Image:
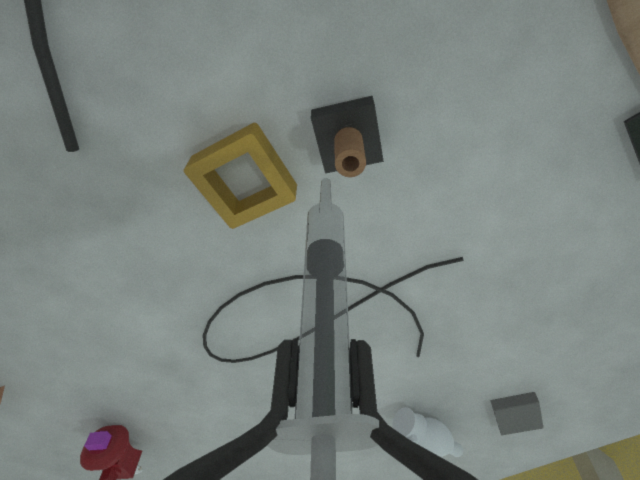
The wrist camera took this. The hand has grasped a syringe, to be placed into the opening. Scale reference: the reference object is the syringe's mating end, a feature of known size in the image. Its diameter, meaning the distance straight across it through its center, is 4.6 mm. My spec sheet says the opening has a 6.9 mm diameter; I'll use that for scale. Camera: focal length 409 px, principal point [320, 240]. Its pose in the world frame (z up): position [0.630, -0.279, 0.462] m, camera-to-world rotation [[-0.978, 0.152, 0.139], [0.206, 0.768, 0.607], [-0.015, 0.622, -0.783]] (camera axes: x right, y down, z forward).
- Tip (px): [325, 182]
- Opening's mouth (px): [350, 163]
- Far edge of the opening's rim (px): [350, 171]
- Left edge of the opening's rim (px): [341, 164]
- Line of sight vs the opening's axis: 28°
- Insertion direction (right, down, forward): [0.01, -0.62, 0.78]
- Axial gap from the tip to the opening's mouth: 0.74 cm
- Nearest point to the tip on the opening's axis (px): [351, 173]
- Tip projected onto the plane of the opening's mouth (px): [325, 172]
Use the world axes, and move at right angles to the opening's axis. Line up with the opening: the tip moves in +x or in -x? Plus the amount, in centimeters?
-x, 1.02 cm
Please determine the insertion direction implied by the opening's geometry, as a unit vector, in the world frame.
[0.00, 0.00, -1.00]
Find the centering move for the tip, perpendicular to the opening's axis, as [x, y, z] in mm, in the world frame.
[-10.2, -1.9, 0.0]
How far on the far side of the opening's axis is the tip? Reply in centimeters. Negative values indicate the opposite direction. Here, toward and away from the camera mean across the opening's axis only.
0.33
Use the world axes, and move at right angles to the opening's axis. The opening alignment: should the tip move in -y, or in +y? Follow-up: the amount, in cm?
-y, 0.19 cm
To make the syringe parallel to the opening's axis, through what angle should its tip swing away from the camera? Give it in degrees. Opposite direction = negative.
3
